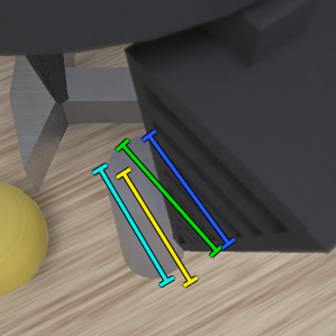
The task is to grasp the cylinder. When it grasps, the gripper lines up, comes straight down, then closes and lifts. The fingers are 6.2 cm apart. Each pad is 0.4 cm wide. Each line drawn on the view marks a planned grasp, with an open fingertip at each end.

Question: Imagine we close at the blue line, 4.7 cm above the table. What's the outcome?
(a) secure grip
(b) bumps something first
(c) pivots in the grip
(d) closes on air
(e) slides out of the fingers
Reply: e
